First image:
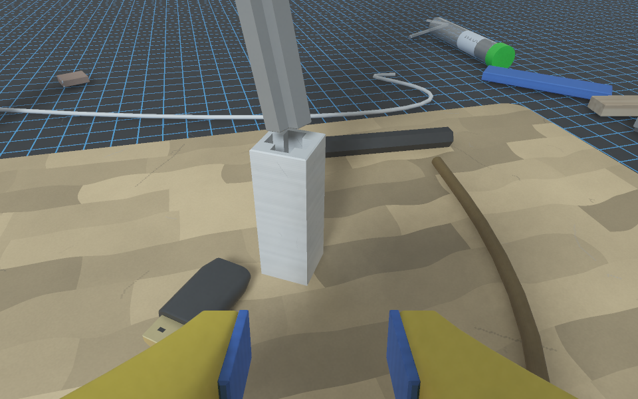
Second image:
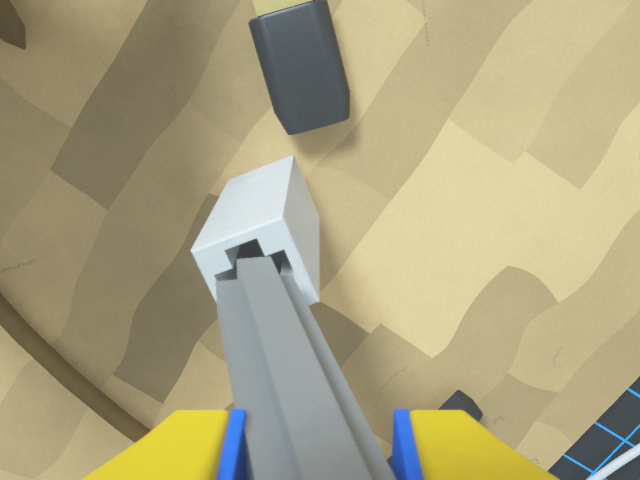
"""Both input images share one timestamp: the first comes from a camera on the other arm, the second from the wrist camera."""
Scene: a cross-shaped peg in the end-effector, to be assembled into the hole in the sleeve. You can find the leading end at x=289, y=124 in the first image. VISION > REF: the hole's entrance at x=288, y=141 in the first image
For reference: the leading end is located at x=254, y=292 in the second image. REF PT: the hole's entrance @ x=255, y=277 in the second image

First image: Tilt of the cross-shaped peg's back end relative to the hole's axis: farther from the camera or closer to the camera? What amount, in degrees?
Farther, 9 degrees
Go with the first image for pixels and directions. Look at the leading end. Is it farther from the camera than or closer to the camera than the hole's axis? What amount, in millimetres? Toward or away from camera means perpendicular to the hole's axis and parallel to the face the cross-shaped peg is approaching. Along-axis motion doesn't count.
Farther, 0.7 mm
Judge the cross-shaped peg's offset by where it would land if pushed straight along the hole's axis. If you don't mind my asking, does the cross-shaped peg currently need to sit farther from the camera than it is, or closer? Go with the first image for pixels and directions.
closer
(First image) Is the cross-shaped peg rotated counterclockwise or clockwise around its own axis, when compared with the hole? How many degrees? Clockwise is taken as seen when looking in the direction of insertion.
Clockwise, 21 degrees
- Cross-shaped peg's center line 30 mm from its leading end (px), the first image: x=266, y=20
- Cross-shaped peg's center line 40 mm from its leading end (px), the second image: x=297, y=421
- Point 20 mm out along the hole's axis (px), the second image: x=243, y=326
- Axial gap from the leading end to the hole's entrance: 5.4 mm
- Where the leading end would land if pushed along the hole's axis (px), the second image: x=257, y=280
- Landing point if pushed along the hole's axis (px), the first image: x=289, y=140
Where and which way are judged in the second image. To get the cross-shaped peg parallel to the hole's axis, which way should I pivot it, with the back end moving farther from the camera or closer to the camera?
Farther
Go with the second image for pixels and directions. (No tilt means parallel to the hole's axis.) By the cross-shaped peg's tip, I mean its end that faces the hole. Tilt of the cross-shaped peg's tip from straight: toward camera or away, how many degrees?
Away, 4°
